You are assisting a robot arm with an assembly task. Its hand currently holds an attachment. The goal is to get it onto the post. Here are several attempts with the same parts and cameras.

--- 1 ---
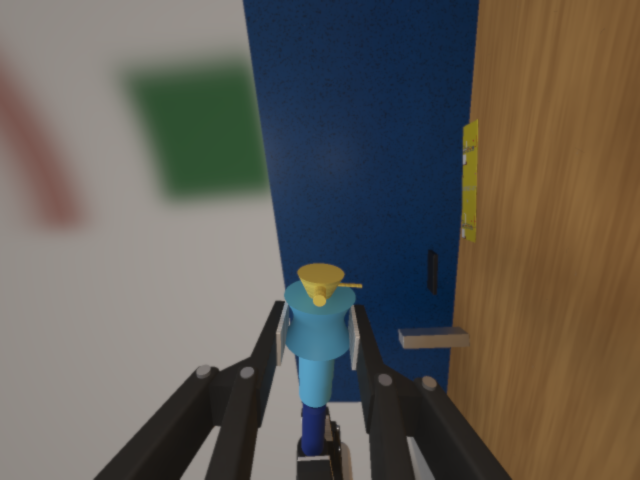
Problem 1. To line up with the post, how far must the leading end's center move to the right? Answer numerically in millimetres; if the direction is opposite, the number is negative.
0.0
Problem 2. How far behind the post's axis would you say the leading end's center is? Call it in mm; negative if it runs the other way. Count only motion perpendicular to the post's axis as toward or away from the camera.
0.0
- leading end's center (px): (315, 392)
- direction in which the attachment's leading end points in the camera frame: [-0.04, 0.95, 0.30]
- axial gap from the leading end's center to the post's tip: 6.3 mm

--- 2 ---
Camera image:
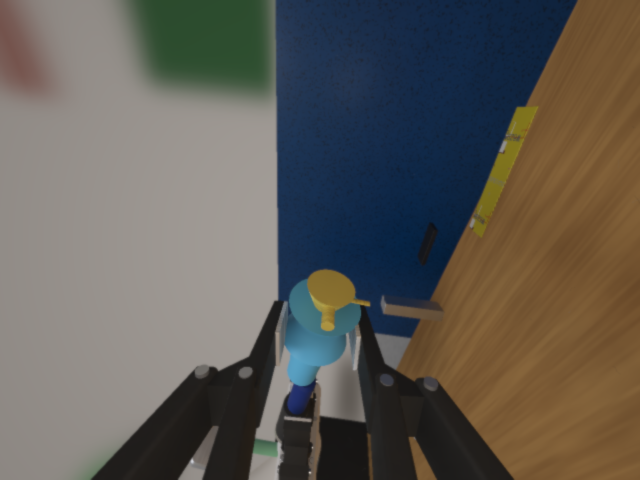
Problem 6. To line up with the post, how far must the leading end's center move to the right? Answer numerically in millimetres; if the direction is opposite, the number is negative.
4.7
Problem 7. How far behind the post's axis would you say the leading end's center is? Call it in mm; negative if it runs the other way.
-2.1
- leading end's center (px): (301, 370)
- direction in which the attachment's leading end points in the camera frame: [-0.22, 0.80, 0.56]
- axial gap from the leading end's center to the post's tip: 11.7 mm

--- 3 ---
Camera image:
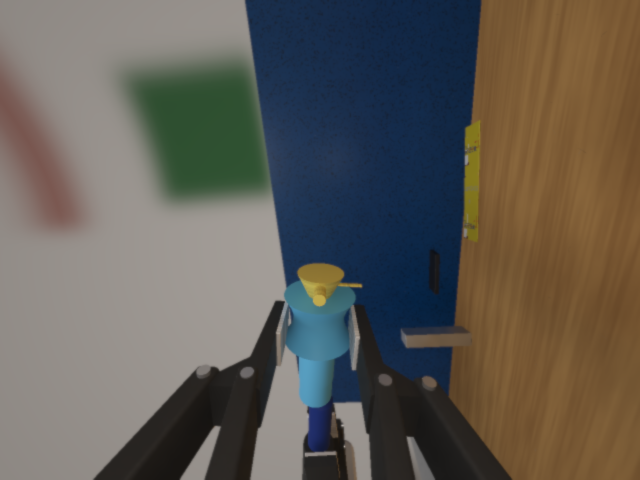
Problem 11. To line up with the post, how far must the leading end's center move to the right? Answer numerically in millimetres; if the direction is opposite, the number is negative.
3.9
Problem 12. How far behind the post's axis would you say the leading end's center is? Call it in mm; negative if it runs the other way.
-2.7
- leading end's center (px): (315, 392)
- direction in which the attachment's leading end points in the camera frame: [-0.04, 0.95, 0.30]
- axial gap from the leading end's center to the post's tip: 6.1 mm

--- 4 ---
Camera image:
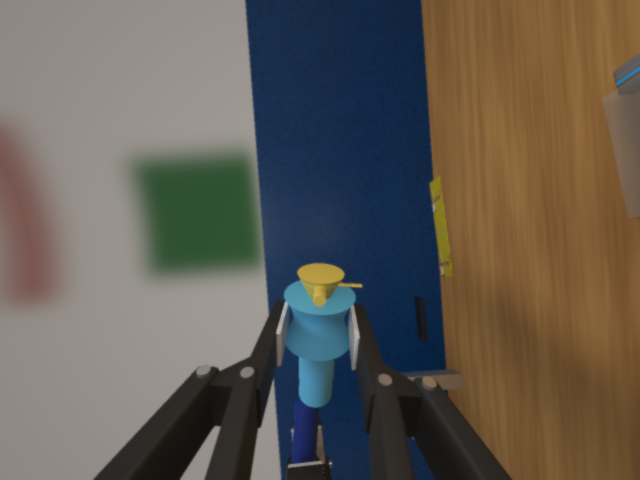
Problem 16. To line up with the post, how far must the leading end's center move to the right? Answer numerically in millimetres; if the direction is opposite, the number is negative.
-4.4
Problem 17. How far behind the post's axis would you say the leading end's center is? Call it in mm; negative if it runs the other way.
-0.1
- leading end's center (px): (315, 392)
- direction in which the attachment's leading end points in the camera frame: [-0.04, 0.95, 0.30]
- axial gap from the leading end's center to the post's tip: 2.9 mm

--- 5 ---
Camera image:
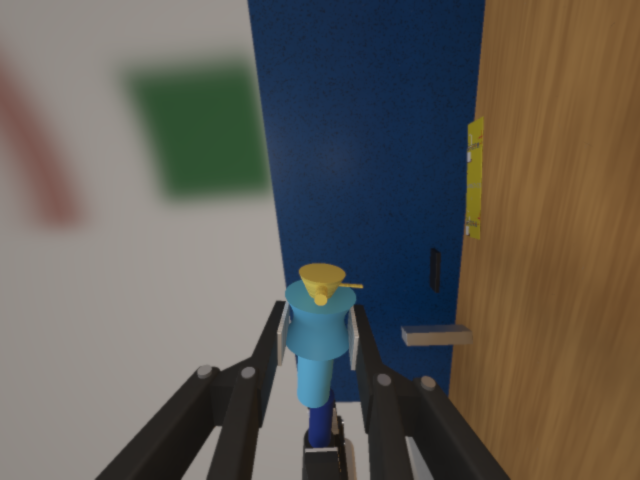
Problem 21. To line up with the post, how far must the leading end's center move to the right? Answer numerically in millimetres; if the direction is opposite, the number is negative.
5.6
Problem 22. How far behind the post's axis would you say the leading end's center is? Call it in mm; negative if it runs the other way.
-2.1
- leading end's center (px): (313, 393)
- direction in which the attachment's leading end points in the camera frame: [-0.07, 0.95, 0.29]
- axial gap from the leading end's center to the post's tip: 0.9 mm

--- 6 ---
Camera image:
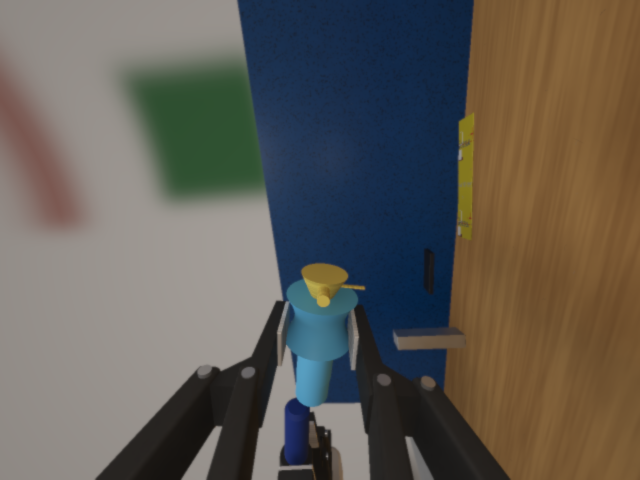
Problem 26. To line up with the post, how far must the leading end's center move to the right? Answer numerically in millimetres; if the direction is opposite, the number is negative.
-7.9
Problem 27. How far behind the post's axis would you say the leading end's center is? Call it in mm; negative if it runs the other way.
7.5
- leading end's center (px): (311, 392)
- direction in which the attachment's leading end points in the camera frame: [-0.09, 0.95, 0.31]
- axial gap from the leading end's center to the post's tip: 1.8 mm

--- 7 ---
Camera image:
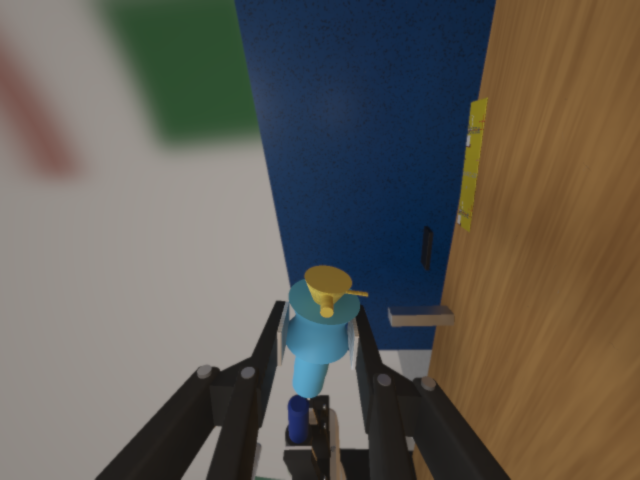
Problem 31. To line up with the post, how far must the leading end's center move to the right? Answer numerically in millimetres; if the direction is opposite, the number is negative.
-5.9
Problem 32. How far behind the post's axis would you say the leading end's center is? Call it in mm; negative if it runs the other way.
-0.8
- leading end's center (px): (307, 382)
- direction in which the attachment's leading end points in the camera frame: [-0.15, 0.89, 0.43]
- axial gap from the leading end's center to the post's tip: 24.4 mm

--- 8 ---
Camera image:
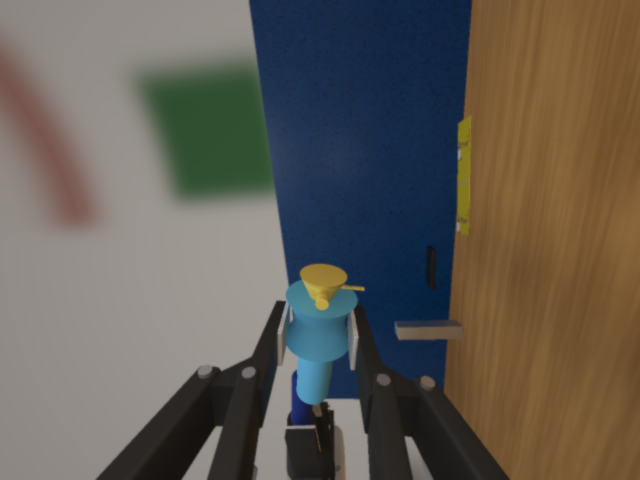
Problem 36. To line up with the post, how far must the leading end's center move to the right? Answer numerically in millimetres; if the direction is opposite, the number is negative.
-6.3
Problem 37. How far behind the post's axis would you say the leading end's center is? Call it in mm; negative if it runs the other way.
-11.8
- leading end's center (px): (312, 389)
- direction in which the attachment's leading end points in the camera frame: [-0.08, 0.93, 0.35]
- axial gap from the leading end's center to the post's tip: 0.7 mm
